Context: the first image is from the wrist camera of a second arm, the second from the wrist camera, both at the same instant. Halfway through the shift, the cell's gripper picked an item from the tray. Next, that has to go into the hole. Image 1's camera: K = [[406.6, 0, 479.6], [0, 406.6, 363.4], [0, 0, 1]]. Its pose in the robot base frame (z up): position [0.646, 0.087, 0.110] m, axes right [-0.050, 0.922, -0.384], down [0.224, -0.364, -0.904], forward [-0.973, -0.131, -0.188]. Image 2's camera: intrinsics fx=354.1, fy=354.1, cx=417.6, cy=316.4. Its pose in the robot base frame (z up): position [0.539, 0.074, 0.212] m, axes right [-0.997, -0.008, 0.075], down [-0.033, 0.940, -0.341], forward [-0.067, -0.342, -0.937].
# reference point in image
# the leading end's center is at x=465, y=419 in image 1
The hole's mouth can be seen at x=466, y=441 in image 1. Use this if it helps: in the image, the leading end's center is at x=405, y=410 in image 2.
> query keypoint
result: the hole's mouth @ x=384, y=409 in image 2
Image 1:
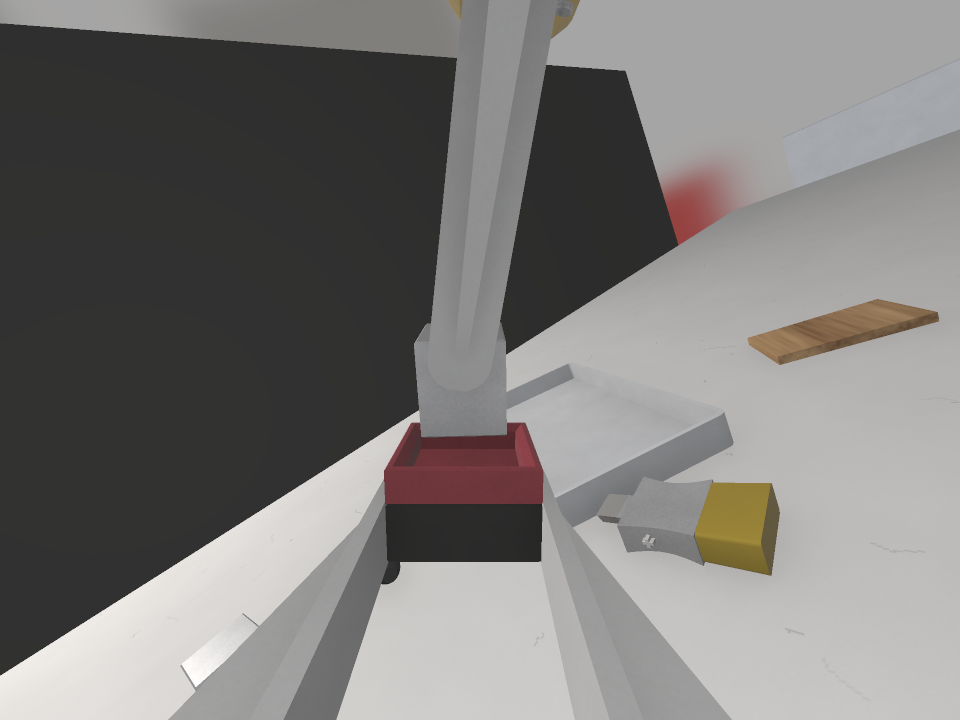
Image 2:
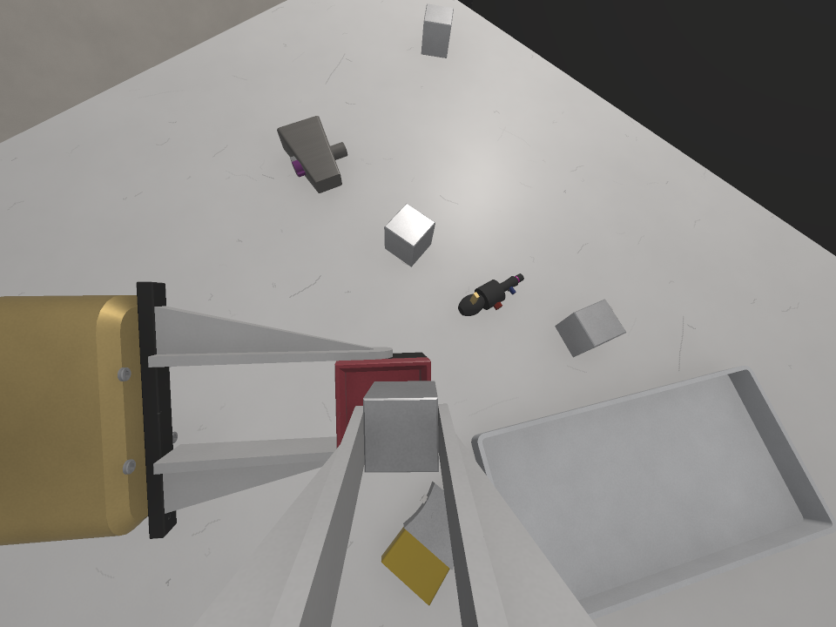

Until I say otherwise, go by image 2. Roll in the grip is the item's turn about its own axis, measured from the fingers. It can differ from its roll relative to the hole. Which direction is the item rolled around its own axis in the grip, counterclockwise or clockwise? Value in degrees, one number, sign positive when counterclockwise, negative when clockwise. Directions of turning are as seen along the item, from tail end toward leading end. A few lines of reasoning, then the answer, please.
Across its leading end, its midline runs from x=376, y=411 to x=433, y=410
Square in the fingers, that would run from x=376, y=411 to x=433, y=410
So it's rolled about 0°
=> 0
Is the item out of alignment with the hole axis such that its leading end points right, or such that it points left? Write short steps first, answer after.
Leading end at x=405, y=410
20 mm back along its center line: x=402, y=428
If it were straight, that would be at x=411, y=430
The difference has a component of 8.8 px left
At about 3.13 px/mm, that's 8.8 / 3.13 = 2.8 mm
Its tail end leans asin(2.8 / 20) = 8° that way, so its leading end points right
=> Right
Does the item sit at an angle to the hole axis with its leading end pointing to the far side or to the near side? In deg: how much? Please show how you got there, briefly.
Leading end at x=405, y=410
20 mm back along its center line: x=402, y=428
If it were straight, that would be at x=411, y=430
The difference has a component of 3.6 px to the near side
At about 3.03 px/mm, that's 3.6 / 3.03 = 1.2 mm
Its tail end leans asin(1.2 / 20) = 3° that way, so its leading end points to the far side
=> 3° to the far side
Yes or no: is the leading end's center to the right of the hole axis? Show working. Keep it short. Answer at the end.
Leading end at x=405, y=410, hole at x=384, y=409
Gap along the axis ≈ 4.2 mm
Pushed straight in, it lands at x=404, y=407
Its miss has a component of 19.6 px right
Scale that way ≈ 2.6 px/mm
Offset = 19.6 / 2.6 = 7.5 mm
=> Yes
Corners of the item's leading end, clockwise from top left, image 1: x=432, y=405, x=500, y=403, x=504, y=435, x=423, y=437
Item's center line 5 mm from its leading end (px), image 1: x=464, y=403
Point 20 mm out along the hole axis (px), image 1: x=465, y=370
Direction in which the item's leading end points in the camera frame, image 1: [0.03, 0.95, 0.30]
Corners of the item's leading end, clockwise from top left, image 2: x=375, y=382, x=433, y=381, x=434, y=439, x=376, y=439
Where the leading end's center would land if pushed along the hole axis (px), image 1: x=465, y=432
